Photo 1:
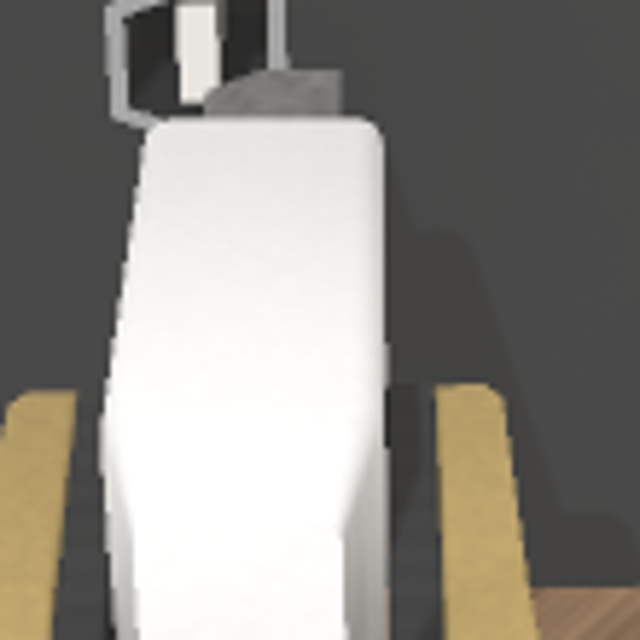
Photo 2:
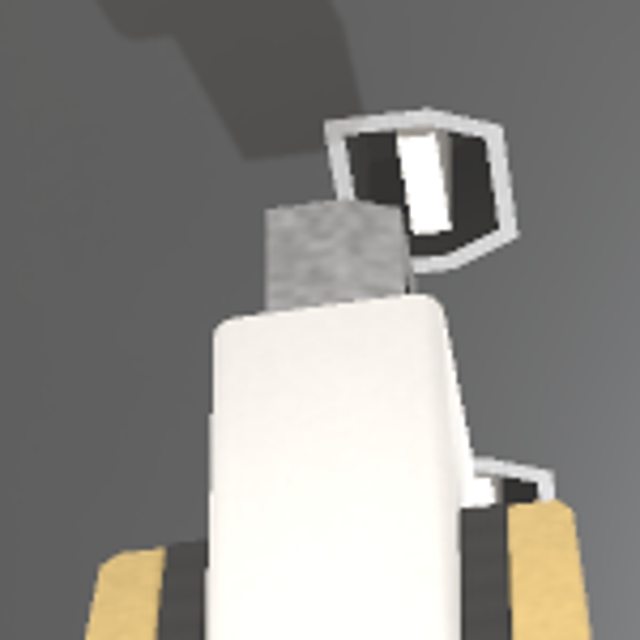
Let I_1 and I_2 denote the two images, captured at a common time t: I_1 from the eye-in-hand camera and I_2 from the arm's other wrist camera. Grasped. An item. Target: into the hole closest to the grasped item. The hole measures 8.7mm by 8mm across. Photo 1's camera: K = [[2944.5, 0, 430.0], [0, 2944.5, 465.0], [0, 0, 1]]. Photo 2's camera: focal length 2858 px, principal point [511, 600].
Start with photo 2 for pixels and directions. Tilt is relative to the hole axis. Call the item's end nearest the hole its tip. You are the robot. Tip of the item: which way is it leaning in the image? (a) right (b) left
b
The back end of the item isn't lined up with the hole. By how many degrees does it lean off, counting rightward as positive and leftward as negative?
+2°
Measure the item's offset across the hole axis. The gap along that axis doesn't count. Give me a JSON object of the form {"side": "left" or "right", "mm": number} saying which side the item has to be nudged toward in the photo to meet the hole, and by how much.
{"side": "right", "mm": 4.5}
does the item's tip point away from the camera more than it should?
no
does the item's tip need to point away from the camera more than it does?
yes
